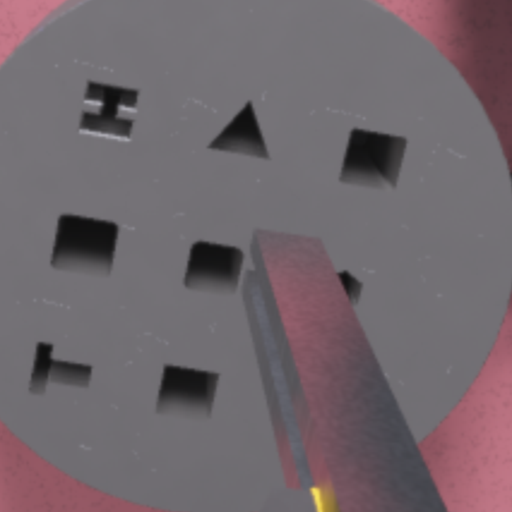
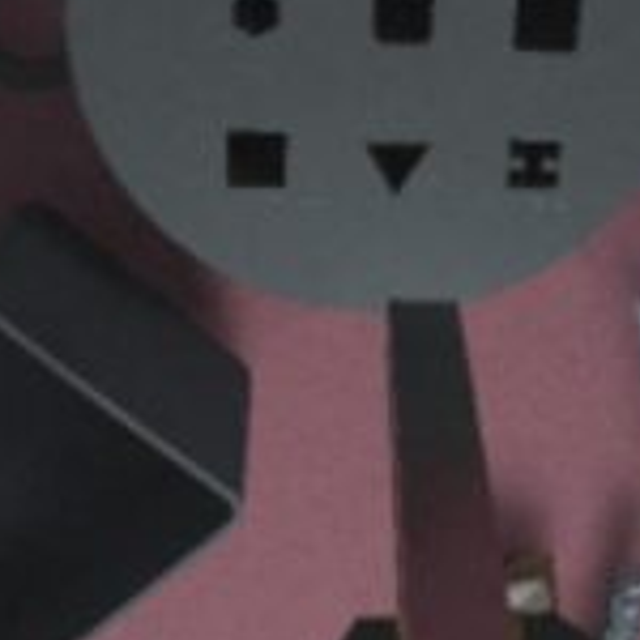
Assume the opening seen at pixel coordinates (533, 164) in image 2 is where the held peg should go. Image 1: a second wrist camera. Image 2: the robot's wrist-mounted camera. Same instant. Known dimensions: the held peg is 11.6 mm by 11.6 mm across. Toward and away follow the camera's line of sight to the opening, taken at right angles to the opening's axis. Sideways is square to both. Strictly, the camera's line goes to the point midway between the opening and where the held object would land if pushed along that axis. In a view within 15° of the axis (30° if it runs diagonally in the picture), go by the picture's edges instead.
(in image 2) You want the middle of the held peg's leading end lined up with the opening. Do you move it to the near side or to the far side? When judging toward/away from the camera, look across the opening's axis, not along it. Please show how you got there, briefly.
Image 2: tip at x=420, y=329, opening at x=533, y=164
Image 1: tip at x=280, y=263, opening at x=109, y=111
Let g be the gap along the axis, d the offset away from image 2's camera, and s the offset to the right in image 2
s ≈ -31.7 mm
In image 2 it looks 15.7 mm out along the axis: 0.42 g + 0.9 d + 0.13 s = 15.7
In image 1 it looks 17.5 mm out along the axis: 0.24 g - 0.86 d + 0.45 s = 17.5
Solving: g = 79.1 mm, d = -14.9 mm
Answer: far side
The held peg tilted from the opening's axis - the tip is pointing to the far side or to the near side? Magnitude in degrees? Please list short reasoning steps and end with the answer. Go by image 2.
If it were straight, the held peg would be seen about 31° from end-on
It's seen about 31° from end-on
Its back end leans 31 - 31 = 0°
Answer: 0°
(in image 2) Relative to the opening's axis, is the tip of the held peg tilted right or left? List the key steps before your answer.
Tip at x=420, y=329
50 mm back along its center line: x=442, y=527
If it were straight, that would be at x=456, y=527
The difference has a component of 13.1 px left
At about 7.76 px/mm, that's 13.1 / 7.76 = 1.7 mm
Its back end leans asin(1.7 / 50) = 2° that way, so its tip points right
Answer: right
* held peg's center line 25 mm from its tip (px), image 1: x=301, y=326
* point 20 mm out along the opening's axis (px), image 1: x=103, y=131
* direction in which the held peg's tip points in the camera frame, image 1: [-0.06, -0.25, 0.97]
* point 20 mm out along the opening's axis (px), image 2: x=551, y=198
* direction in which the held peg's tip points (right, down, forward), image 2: [0.04, -0.45, 0.89]
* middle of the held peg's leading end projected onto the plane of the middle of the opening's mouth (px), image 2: x=386, y=154
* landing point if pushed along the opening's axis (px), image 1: x=250, y=144
